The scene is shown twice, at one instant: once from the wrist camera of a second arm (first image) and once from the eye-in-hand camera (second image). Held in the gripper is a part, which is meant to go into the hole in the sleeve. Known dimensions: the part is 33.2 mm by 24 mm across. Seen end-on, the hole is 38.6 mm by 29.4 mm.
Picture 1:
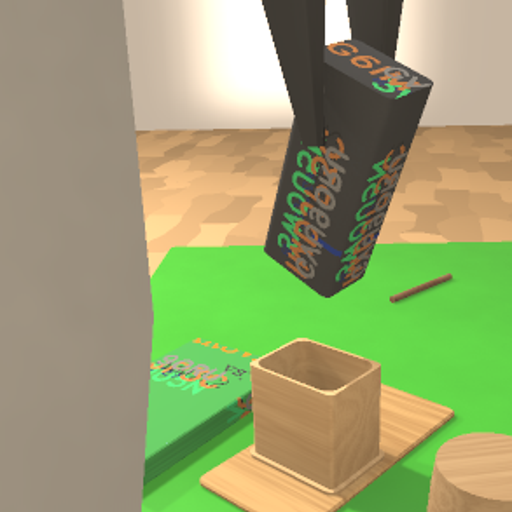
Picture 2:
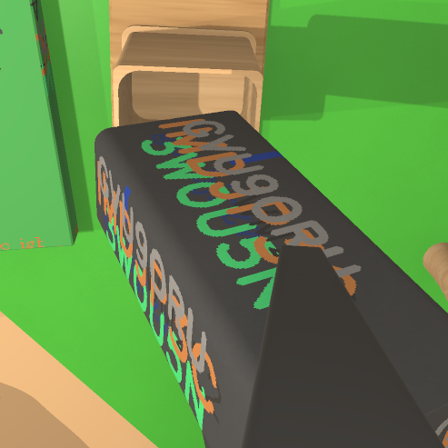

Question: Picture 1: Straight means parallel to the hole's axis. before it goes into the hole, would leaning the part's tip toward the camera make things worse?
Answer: no
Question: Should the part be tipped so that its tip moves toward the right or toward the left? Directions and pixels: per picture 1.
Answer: Its tip should move toward the right.
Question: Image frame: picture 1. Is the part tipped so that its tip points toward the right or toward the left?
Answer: Its tip points toward the left.
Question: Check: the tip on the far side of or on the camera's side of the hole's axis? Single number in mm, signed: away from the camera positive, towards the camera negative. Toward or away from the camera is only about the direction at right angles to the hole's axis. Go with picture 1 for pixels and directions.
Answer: +6
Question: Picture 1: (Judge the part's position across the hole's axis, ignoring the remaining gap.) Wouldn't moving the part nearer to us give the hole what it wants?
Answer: Yes
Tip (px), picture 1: (313, 262)
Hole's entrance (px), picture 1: (314, 364)
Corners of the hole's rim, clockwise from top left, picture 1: (252, 363), (301, 338), (378, 364), (330, 394)
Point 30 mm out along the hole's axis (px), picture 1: (313, 291)
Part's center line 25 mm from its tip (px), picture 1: (329, 207)
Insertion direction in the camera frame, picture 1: [0.04, 0.93, 0.37]
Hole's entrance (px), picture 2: (187, 122)
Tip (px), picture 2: (170, 166)
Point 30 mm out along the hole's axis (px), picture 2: (186, 168)
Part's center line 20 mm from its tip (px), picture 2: (208, 217)
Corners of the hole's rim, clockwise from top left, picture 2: (117, 69), (258, 75), (251, 169), (119, 167)
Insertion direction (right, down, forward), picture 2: [-0.10, -0.40, 0.91]
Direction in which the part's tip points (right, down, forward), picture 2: [-0.48, -0.47, 0.74]
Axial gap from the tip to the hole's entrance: 39 mm
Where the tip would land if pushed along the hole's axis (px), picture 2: (175, 105)
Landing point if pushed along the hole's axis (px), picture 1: (315, 357)
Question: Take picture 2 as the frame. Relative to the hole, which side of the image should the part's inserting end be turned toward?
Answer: Right
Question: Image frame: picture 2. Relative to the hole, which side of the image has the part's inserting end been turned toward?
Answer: Left
